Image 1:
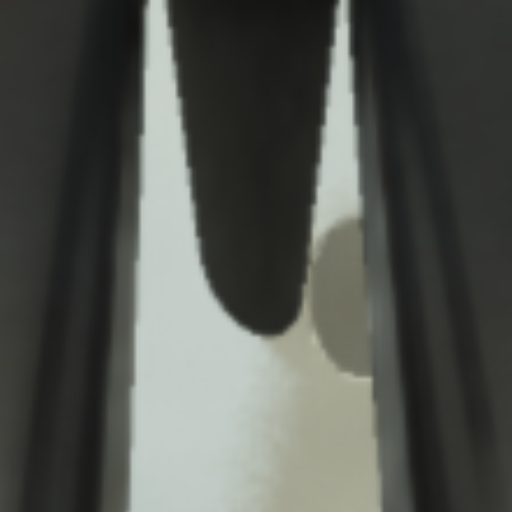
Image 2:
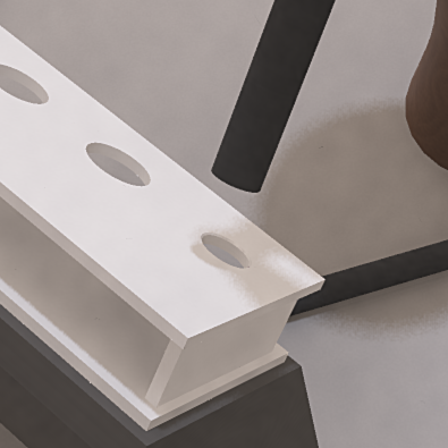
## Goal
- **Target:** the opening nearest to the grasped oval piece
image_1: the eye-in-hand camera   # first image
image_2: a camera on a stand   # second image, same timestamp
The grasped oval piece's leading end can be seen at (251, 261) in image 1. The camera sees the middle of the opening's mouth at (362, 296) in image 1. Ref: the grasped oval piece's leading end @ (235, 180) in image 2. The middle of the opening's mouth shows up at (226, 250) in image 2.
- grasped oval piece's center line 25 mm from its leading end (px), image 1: (249, 170)
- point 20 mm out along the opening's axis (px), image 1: (377, 256)
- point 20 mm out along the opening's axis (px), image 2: (263, 167)
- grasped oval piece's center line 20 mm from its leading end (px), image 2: (271, 86)
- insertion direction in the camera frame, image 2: [-0.43, 0.79, 0.43]
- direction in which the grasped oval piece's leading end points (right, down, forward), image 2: [-0.39, 0.82, 0.42]
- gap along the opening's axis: 18.7 mm
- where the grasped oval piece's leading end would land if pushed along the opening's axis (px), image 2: (201, 259)
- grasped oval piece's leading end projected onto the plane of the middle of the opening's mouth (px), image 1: (252, 298)
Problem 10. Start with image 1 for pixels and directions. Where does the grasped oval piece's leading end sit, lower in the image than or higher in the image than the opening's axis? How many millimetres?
0.2 mm lower
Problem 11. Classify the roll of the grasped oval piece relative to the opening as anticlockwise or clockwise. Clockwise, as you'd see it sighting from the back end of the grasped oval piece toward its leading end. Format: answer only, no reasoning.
anticlockwise
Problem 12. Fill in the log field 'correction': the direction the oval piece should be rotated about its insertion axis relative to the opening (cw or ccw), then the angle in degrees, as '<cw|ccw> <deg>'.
cw 21
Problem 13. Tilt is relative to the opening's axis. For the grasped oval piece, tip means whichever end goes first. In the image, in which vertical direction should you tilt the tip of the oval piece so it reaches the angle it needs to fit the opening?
Up
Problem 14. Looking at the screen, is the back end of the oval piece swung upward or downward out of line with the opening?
upward
